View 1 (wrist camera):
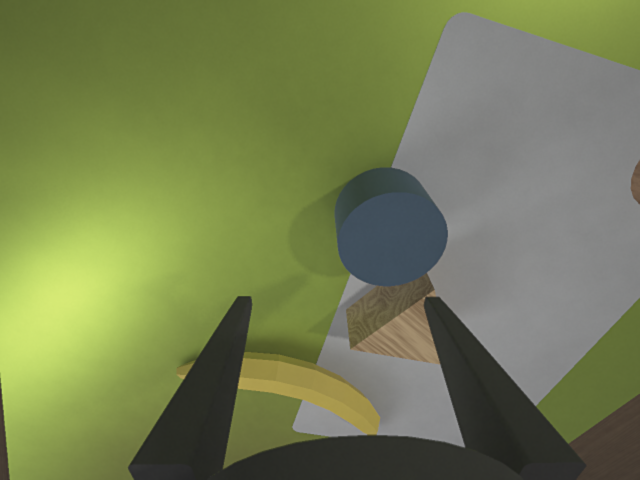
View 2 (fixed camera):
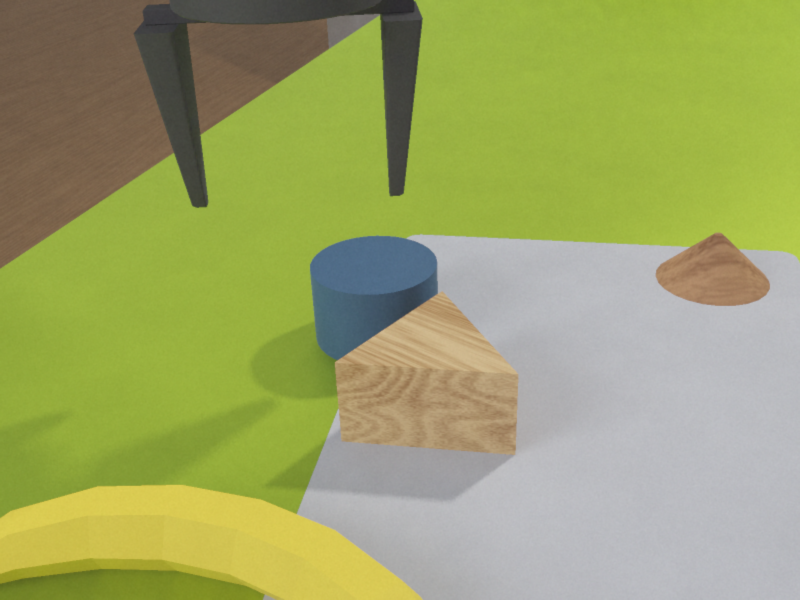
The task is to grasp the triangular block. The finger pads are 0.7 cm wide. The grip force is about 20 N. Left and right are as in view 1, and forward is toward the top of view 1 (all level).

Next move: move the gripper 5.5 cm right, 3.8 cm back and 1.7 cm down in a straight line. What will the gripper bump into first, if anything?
Nothing
